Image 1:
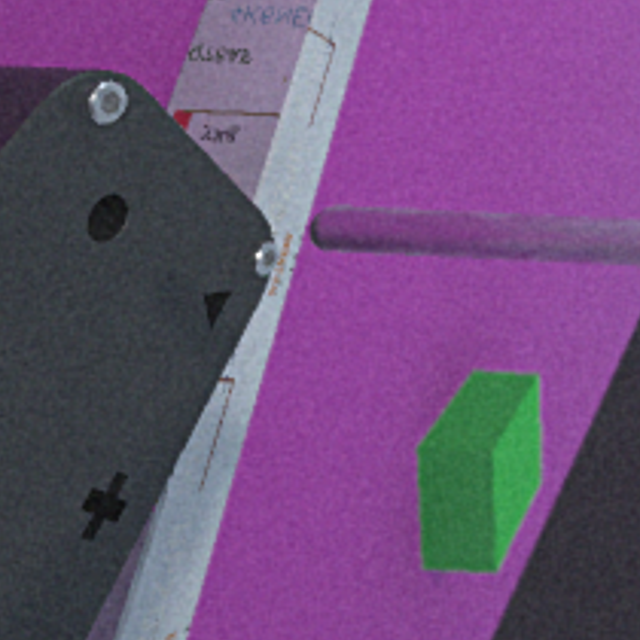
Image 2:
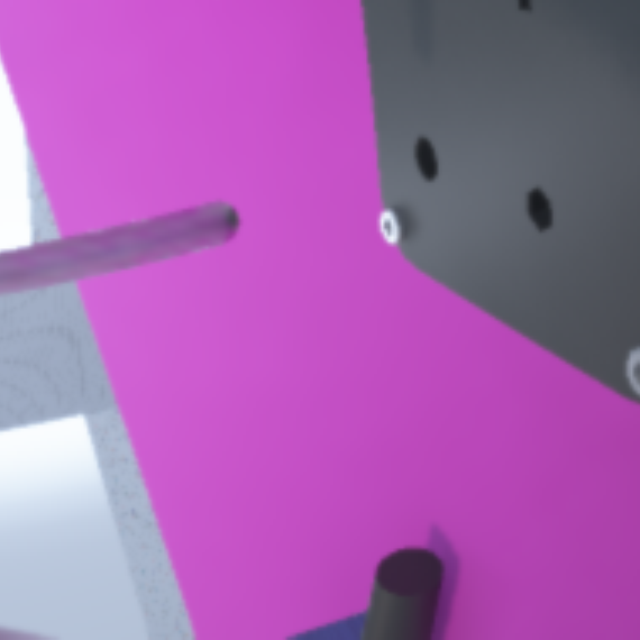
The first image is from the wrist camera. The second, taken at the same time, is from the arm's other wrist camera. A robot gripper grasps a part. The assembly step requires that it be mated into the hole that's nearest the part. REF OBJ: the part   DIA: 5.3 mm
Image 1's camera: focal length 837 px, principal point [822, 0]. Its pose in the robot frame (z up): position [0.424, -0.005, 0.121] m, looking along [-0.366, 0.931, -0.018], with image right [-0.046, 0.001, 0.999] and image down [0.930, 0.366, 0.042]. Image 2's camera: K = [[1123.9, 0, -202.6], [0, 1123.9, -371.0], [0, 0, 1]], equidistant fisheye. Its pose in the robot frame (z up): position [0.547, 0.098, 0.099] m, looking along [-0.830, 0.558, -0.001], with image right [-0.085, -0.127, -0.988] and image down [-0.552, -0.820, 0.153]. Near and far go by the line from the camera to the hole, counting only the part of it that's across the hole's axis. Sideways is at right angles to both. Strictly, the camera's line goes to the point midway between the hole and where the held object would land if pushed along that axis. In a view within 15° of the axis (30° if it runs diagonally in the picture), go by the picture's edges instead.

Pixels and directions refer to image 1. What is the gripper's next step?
It's lined up and straight, so push it straight in.
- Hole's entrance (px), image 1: [109, 218]
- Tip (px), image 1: [313, 227]
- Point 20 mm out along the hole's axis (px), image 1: [273, 225]
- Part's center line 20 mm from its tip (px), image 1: [478, 235]
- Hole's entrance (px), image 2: [425, 159]
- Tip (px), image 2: [238, 217]
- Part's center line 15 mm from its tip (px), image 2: [113, 249]
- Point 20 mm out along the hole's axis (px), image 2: [276, 206]
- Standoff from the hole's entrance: 24.8 mm
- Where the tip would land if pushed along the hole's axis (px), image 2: [425, 159]
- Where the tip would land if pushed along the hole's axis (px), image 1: [109, 217]
